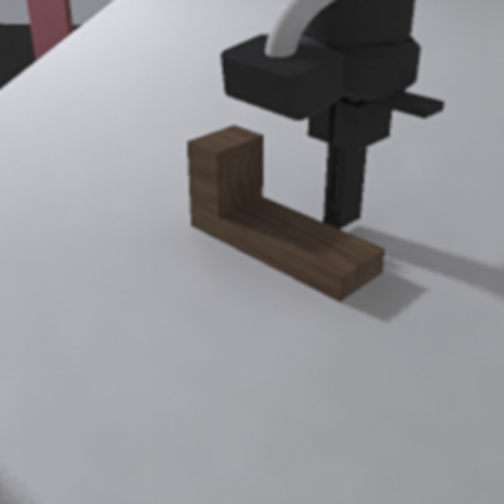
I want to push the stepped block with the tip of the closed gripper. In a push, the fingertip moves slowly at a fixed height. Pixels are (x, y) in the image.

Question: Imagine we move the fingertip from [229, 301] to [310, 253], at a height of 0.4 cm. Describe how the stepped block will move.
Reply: It slides, and turns counterclockwise by about 30° (seen from above).
